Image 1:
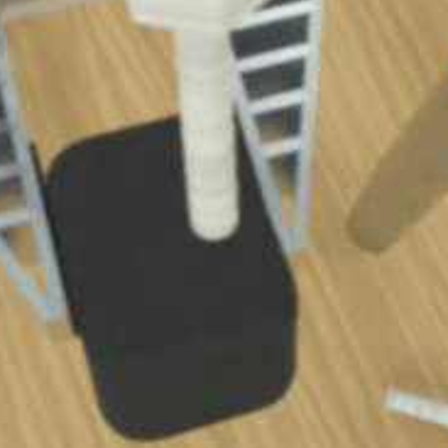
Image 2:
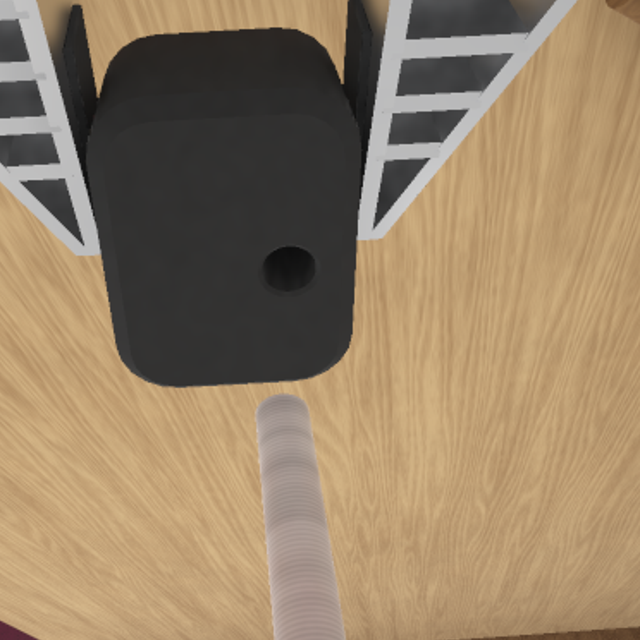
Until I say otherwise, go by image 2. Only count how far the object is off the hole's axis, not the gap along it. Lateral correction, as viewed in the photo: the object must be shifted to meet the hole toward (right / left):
Right
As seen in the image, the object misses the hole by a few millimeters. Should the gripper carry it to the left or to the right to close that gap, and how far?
To the right, 2.9 mm
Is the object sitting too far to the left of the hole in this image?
Yes
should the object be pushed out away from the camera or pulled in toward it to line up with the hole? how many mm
pulled in toward the camera, 8.4 mm
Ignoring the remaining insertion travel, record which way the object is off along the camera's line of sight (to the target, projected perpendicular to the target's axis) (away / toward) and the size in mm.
Away, 8.4 mm
